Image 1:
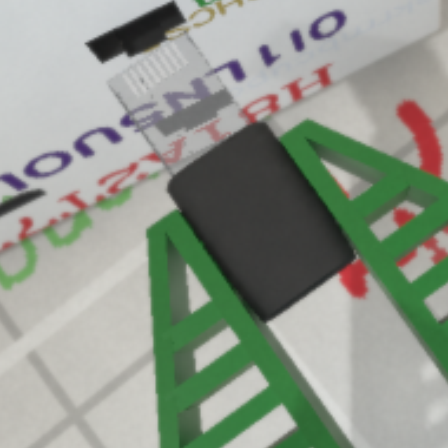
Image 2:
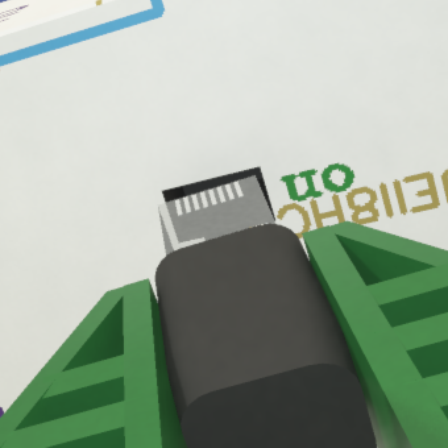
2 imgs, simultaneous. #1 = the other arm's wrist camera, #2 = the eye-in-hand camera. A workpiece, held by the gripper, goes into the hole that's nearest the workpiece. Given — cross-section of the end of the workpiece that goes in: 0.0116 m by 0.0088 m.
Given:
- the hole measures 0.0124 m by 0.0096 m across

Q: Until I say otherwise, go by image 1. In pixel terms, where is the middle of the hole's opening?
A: (137, 32)

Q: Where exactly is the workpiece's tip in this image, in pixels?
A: (150, 61)

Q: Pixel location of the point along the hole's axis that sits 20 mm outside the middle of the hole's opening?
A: (202, 163)

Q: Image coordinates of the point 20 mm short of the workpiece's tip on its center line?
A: (240, 189)

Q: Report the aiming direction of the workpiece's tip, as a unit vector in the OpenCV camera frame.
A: [-0.59, -0.80, 0.10]

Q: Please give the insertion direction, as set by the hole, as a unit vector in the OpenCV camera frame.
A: [-0.47, -0.85, 0.25]

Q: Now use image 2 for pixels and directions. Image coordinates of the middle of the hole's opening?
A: (218, 205)

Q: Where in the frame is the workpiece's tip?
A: (213, 213)

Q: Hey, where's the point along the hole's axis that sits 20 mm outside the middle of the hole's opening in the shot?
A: (213, 285)

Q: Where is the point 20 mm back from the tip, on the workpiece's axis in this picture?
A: (243, 316)

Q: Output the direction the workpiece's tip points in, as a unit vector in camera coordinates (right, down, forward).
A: [0.01, -0.39, 0.92]

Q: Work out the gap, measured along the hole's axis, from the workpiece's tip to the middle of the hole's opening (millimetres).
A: 5.1

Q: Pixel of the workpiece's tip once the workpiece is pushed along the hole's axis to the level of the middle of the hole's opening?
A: (214, 196)

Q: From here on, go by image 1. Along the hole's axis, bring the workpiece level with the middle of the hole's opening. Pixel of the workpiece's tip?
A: (134, 28)

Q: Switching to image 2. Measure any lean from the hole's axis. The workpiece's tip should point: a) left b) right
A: b

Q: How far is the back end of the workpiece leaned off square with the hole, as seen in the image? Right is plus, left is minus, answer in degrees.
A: 10°

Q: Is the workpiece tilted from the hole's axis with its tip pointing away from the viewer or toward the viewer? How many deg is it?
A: 5 degrees toward

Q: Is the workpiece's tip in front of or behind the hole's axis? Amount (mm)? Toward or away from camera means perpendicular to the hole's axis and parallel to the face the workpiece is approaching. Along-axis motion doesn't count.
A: 1.2 mm in front

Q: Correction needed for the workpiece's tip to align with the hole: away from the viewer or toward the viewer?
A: away

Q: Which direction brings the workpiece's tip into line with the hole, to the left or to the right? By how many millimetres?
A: 0.5 mm right

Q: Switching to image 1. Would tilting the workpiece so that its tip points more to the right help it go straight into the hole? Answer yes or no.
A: yes
